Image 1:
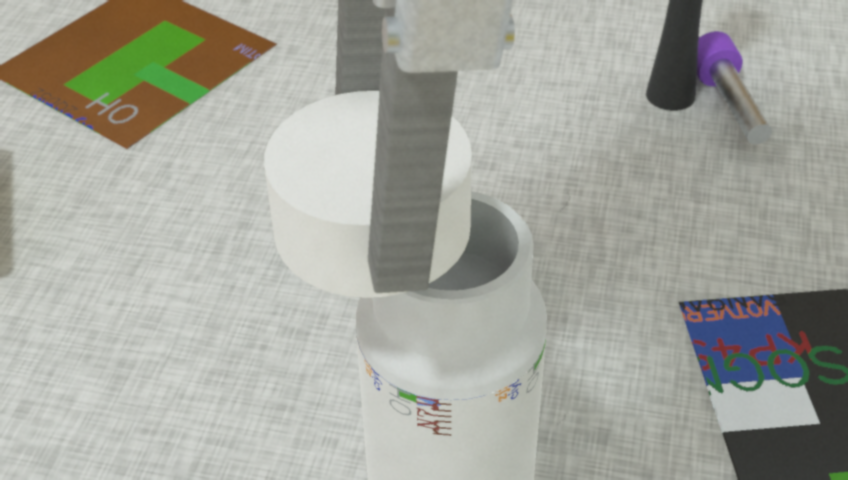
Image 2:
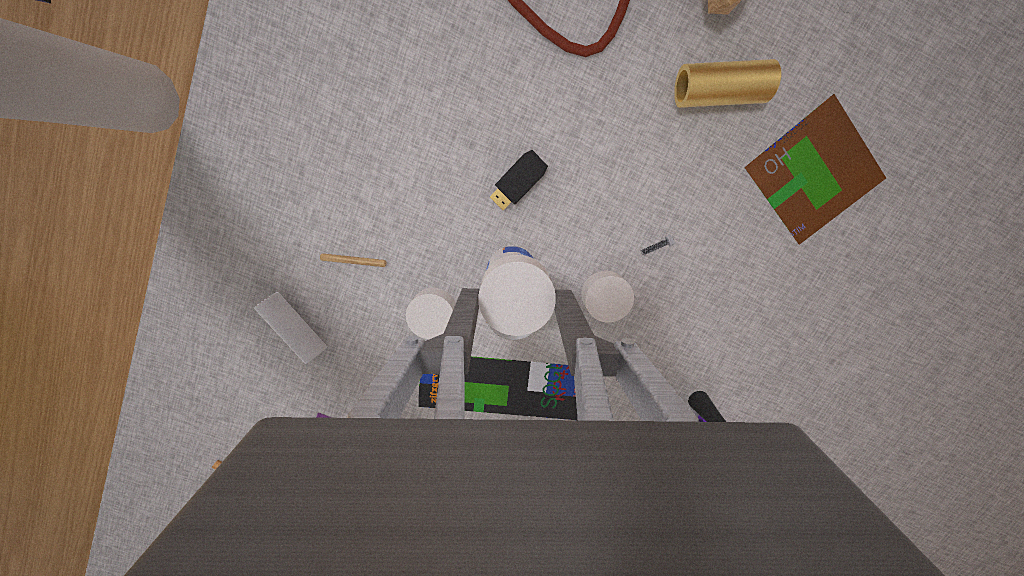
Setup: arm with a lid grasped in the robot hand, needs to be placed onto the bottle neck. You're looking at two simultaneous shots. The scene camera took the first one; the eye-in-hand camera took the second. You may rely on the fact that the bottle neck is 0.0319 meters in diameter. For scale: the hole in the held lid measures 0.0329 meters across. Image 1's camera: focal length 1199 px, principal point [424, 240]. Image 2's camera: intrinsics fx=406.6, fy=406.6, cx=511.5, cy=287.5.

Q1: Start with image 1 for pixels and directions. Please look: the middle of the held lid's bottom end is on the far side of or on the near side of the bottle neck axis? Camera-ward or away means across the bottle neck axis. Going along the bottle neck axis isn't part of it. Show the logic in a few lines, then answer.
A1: Image 1: leading end at [372, 227], bottle neck at [451, 241]
Image 2: leading end at [516, 289], bottle neck at [513, 313]
Let g be the gap along the axis, d the offset away from image 1's camera, and s the offset to the right in image 1
s ≈ -15.0 mm
In image 1 it looks 2.7 mm out along the axis: 0.72 g + 0.7 d + 0.03 s = 2.7
In image 2 it looks 1.9 mm across the axis (right is positive): 0.98 d - 0.21 s = 1.9
Solving: g = 5.6 mm, d = -1.3 mm
Final answer: near side

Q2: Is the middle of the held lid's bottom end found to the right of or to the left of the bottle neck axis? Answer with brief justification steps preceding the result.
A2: Leading end at [372, 227], bottle neck at [451, 241]
Gap along the axis ≈ 5.6 mm
Pushed straight on, it lands at [373, 248]
Its miss has a component of 77.7 px left
Scale that way ≈ 5.17 px/mm
Offset = 77.7 / 5.17 = 15.0 mm
Final answer: left

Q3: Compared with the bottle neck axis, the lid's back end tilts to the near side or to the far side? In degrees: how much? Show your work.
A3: Leading end at [372, 227]
10 mm back along its center line: [370, 187]
If it were straight, that would be at [370, 187]
The difference has a component of 0.0 px to the near side
At about 3.61 px/mm, that's 0.0 / 3.61 = 0.0 mm
Its back end leans asin(0.0 / 10) = 0° that way
Final answer: 0°

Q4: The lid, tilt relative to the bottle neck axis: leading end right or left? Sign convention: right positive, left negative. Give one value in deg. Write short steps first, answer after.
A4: Leading end at [372, 227]
10 mm back along its center line: [370, 187]
If it were straight, that would be at [370, 187]
The difference has a component of 0.0 px left
At about 5.44 px/mm, that's 0.0 / 5.44 = 0.0 mm
Its back end leans asin(0.0 / 10) = 0° that way
Final answer: 0

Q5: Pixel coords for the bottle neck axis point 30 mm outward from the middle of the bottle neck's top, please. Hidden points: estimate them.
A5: [451, 119]

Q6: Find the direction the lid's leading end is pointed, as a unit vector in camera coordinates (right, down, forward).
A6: [0.01, 0.72, 0.70]

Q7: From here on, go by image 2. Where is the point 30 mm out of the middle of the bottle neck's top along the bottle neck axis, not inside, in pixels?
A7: [514, 333]

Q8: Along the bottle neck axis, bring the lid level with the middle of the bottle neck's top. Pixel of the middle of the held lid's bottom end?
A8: [516, 286]
